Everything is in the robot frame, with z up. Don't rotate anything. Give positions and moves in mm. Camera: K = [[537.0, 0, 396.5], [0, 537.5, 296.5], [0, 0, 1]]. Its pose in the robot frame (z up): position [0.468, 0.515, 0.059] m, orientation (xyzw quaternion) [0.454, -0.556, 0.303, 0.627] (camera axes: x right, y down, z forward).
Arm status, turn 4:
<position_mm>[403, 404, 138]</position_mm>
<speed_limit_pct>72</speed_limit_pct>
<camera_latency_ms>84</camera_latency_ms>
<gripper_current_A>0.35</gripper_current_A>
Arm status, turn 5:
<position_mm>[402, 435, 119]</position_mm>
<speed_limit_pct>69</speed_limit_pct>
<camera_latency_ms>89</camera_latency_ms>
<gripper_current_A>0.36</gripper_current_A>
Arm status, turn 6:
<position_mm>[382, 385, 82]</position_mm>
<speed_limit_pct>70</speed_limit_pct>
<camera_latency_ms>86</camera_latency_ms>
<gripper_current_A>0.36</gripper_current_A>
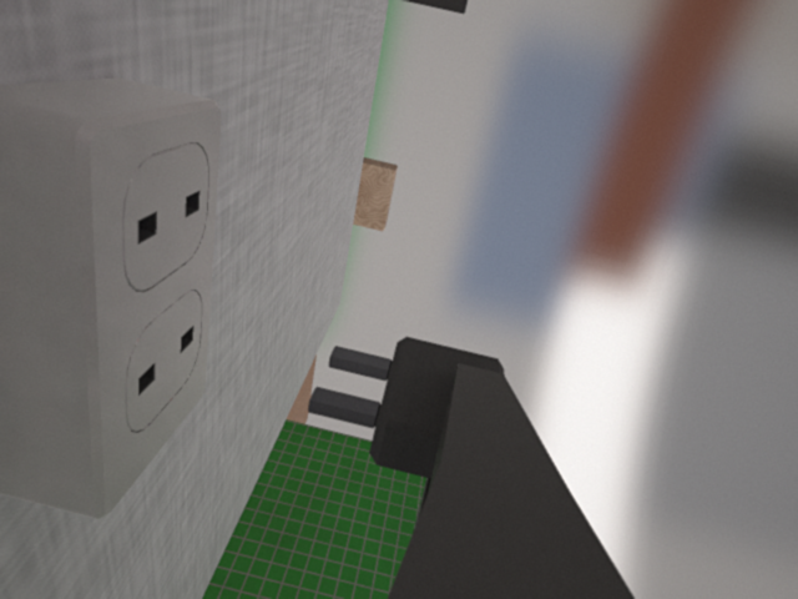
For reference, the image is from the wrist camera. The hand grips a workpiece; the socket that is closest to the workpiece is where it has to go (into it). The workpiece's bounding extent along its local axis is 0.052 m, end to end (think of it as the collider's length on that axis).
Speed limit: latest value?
70%
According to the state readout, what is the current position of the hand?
[382, 385, 82]
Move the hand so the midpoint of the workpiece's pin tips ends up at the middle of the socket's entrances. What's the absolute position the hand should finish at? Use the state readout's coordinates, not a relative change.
[377, 387, 39]
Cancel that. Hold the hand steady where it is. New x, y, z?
[382, 385, 82]
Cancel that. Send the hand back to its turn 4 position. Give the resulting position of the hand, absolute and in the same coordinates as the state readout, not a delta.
[403, 404, 138]
